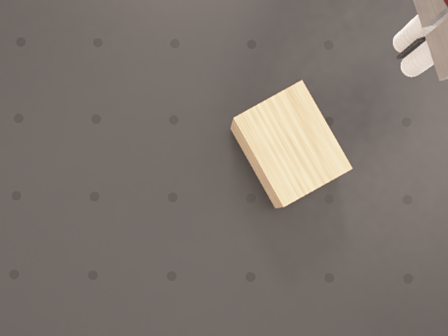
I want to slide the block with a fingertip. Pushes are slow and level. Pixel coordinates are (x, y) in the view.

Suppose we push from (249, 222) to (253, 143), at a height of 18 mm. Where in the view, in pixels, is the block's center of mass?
(288, 147)

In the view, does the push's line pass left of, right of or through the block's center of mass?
Left of it

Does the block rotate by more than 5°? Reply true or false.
true
